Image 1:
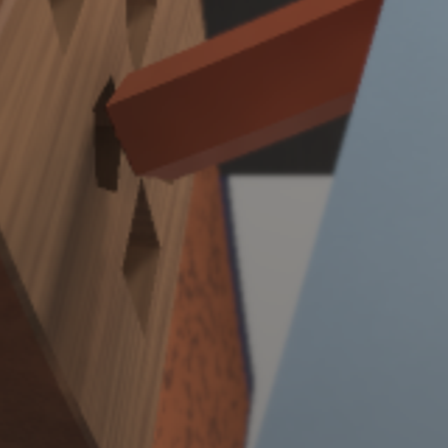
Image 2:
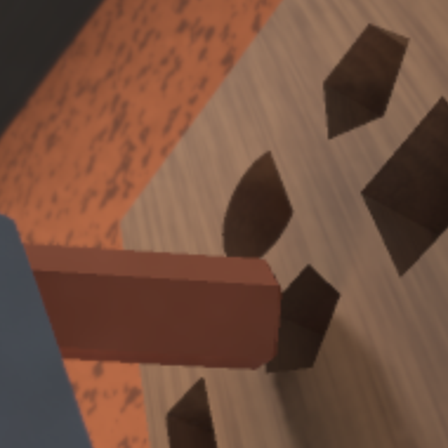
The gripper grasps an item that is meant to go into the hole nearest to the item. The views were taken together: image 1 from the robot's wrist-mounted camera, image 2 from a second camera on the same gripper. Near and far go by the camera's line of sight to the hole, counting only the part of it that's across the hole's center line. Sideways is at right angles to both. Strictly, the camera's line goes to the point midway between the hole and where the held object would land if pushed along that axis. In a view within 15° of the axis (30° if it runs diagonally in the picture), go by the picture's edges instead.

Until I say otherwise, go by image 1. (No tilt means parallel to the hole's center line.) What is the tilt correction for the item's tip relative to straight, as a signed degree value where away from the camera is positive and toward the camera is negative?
-17°
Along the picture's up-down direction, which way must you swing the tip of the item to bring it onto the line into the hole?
Upward
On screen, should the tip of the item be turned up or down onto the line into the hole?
up
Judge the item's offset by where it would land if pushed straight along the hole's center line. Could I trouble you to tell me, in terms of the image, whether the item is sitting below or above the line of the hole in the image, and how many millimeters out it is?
Above, 1 mm
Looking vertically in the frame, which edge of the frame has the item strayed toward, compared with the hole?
The top edge
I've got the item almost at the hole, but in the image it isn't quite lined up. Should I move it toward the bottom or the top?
bottom
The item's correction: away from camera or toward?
Away from the camera.
